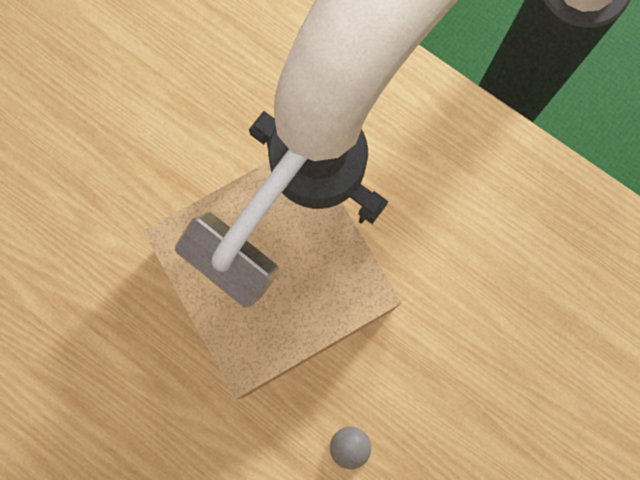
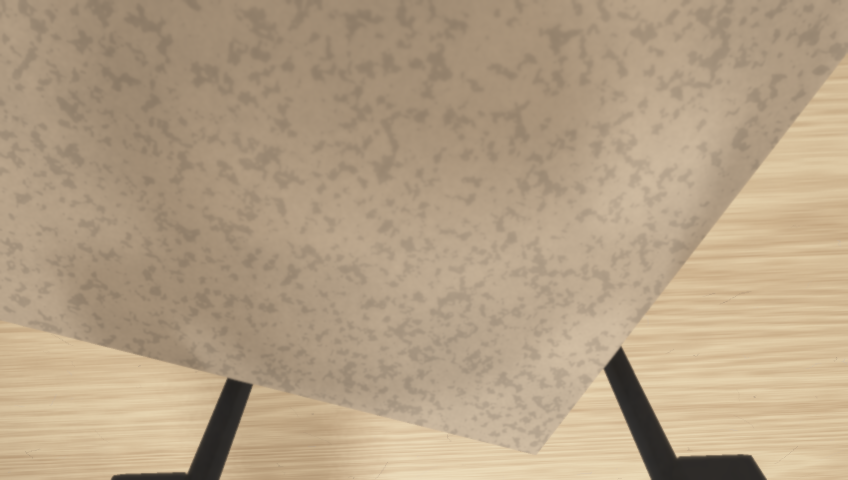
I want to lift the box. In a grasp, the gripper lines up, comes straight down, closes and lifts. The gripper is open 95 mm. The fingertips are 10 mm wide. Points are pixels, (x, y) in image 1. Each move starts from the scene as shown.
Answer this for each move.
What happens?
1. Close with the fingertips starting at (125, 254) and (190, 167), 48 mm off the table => The fingers miss it, and close on air.
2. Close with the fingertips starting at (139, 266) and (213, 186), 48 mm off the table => It slips out as the fingers close.
